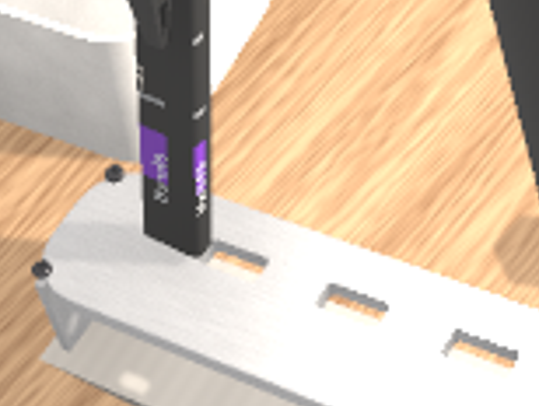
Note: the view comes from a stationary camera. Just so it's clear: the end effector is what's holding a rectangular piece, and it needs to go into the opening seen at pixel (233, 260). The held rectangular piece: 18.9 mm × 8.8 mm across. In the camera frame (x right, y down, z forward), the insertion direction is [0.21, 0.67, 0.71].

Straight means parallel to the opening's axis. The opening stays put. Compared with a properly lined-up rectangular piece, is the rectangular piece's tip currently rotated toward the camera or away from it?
The tip is rotated 2.0° toward the camera.

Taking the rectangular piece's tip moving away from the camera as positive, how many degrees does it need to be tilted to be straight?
2.0°

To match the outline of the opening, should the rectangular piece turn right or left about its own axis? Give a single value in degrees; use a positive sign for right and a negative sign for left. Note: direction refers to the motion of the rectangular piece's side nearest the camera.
0.2

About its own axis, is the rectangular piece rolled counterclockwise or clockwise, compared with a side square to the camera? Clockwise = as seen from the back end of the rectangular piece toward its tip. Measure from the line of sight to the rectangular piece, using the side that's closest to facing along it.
clockwise

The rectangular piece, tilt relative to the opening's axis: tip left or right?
left

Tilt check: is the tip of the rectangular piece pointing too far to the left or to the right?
left

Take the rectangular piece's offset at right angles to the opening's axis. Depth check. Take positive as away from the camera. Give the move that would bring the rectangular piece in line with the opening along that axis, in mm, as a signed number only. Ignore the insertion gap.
-11.1

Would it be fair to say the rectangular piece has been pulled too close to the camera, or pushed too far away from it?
pushed

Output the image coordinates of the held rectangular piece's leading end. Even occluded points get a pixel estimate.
(178, 238)

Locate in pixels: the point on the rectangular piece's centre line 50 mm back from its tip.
(174, 109)

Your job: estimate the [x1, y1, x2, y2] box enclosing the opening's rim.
[196, 237, 271, 283]

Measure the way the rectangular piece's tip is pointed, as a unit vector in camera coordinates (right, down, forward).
[0.03, 0.74, 0.68]

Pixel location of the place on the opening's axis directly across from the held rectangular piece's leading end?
(231, 253)

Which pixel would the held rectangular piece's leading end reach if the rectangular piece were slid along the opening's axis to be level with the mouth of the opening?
(180, 245)

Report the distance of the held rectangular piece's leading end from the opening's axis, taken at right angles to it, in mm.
17.2 mm
